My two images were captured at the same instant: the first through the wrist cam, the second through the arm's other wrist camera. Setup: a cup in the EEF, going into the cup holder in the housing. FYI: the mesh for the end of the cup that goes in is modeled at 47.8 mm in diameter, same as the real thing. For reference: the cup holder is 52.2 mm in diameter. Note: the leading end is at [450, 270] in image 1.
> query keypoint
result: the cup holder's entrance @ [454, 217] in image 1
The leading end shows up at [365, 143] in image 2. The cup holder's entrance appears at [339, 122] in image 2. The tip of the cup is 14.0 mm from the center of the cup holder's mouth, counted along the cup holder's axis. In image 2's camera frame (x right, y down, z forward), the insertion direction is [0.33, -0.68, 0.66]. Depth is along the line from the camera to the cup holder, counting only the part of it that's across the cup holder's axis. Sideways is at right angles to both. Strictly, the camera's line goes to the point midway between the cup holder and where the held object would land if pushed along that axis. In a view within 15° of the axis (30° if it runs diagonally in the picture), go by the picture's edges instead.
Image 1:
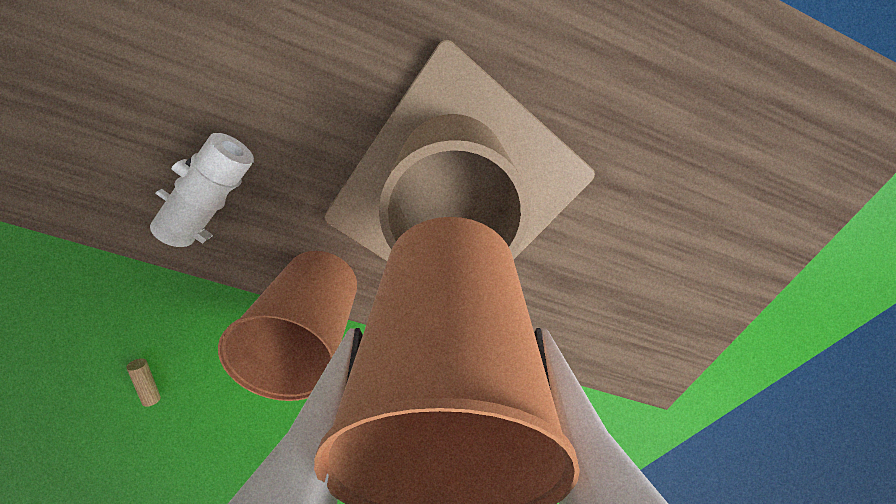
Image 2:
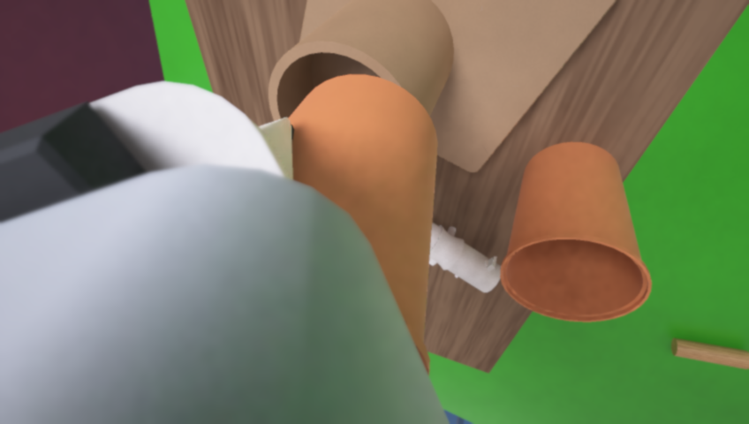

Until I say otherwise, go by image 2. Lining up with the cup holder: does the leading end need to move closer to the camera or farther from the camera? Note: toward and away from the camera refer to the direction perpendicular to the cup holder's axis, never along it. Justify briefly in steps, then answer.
Image 2: leading end at [365, 143], cup holder at [339, 122]
Image 1: leading end at [450, 270], cup holder at [454, 217]
Let g be the gap along the axis, d the offset away from image 2's camera, and s the offset to the right in image 2
s ≈ 11.6 mm
In image 2 it looks 0.1 mm out along the axis: 0.65 g + 0.76 d - 0.05 s = 0.1
In image 1 it looks 20.2 mm out along the axis: 0.39 g - 0.72 d + 0.57 s = 20.2
Solving: g = 14.2 mm, d = -11.2 mm
=> Farther
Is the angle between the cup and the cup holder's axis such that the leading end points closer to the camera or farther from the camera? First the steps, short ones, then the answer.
Leading end at [365, 143]
30 mm back along its center line: [341, 204]
If it were straight, that would be at [327, 203]
The difference has a component of 6.2 px closer to the camera
At about 2.26 px/mm, that's 6.2 / 2.26 = 2.7 mm
Its rear end leans asin(2.7 / 30) = 5° that way, so its leading end points farther from the camera
=> Farther
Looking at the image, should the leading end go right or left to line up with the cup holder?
Left
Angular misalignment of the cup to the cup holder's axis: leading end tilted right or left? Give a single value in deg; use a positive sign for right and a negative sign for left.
-6
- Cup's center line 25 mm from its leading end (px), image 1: [449, 319]
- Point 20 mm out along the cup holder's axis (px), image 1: [455, 239]
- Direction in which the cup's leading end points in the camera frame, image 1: [0.02, -0.59, 0.81]
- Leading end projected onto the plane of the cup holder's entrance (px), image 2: [379, 122]
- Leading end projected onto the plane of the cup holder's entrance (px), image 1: [450, 253]
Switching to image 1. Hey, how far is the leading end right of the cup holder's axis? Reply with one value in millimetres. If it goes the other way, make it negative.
-1.9
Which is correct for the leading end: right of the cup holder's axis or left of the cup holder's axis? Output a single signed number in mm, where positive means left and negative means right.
+1.9
